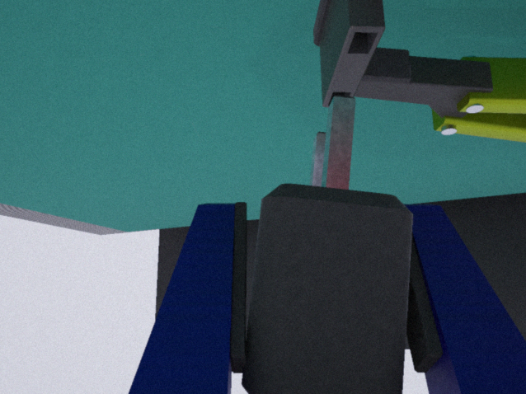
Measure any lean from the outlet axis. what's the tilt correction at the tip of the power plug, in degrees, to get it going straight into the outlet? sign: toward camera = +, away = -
-7°
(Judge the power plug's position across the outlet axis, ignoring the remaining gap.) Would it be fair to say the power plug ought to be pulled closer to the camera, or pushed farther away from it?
pushed
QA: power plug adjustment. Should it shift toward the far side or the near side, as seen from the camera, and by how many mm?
Far side, 2.5 mm
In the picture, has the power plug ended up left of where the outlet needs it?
Yes
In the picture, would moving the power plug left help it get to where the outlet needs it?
No
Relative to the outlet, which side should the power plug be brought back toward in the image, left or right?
Right
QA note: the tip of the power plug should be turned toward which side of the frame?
Left
